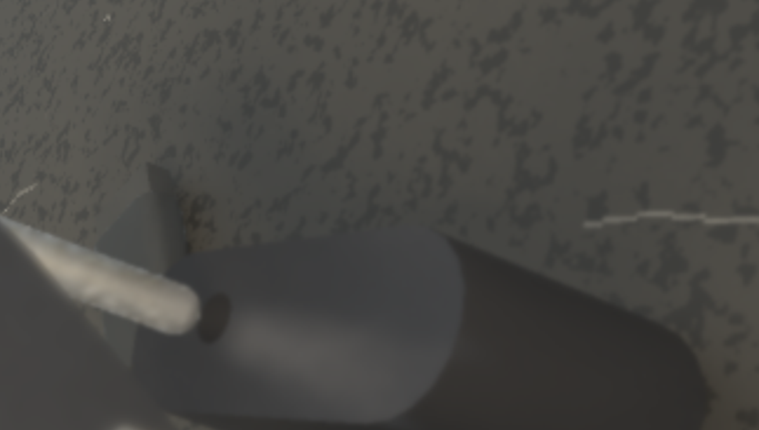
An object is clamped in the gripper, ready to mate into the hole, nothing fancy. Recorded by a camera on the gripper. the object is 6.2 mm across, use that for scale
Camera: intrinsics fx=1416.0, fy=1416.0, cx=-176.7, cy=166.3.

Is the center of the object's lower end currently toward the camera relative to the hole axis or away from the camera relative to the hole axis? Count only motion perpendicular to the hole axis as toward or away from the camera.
away
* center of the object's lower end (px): (194, 316)
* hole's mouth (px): (214, 318)
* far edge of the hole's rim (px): (200, 313)
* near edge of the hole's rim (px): (228, 323)
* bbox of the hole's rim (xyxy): [197, 292, 231, 343]
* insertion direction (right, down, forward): [0.90, 0.34, 0.26]
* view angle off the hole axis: 59 degrees
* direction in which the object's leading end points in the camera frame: [0.90, 0.34, 0.26]
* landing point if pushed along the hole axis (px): (205, 320)
